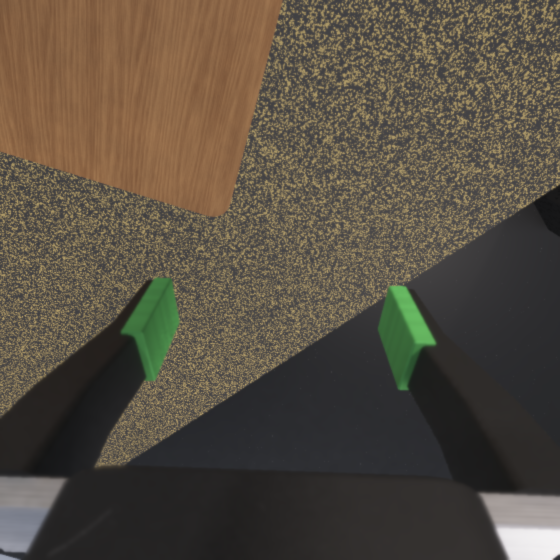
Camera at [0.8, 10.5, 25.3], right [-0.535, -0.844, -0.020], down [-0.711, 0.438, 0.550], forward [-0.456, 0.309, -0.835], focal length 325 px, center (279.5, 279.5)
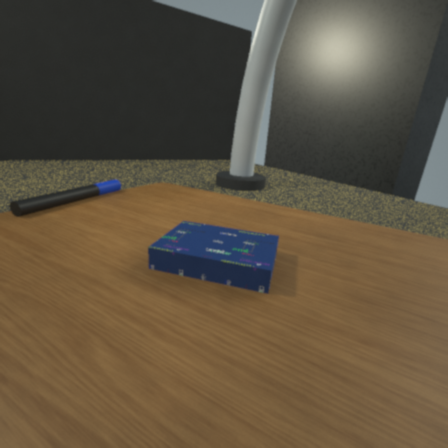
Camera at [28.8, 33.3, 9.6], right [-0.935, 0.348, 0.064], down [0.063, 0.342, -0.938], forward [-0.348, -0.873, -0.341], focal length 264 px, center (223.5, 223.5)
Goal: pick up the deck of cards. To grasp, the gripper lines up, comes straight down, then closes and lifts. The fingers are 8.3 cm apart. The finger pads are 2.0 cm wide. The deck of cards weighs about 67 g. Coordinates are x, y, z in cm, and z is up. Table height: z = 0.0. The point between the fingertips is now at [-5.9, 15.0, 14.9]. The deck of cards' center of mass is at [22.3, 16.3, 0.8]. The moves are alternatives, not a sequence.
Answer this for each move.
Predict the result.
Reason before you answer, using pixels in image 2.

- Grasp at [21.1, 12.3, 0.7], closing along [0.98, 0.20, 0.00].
Open fingertips: [173, 239] and [252, 226]
Their height above the table: 0.7 cm
Way in: a finger hits the deck of cards at [171, 235].
Answer: A finger hits the deck of cards on the way in.

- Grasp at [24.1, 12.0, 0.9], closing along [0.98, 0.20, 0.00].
Open fingertips: [135, 238] and [223, 224]
Their height above the table: 0.9 cm
Way in: clear.
The fingers overlap it by 0.8 cm from their tips.
They meet a corner or a slope.
That's too steep for friction to hold.
Answer: It slips out as the fingers close.

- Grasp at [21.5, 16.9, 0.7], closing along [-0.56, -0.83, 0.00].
Open fingertips: [217, 283] and [241, 234]
Their height above the table: 0.7 cm
Way in: clear.
The fingers overlap it by 0.9 cm from their tips.
Width at the pads: 5.9 cm
Once gripped, the pads press on it head-on.
Weight: about 67 g
Center of mass: [218, 251], 1.0 cm horizontally from the middle of where it's gripped
The pads can hold that.
Answer: It's held firmly, and lifts cleanly.
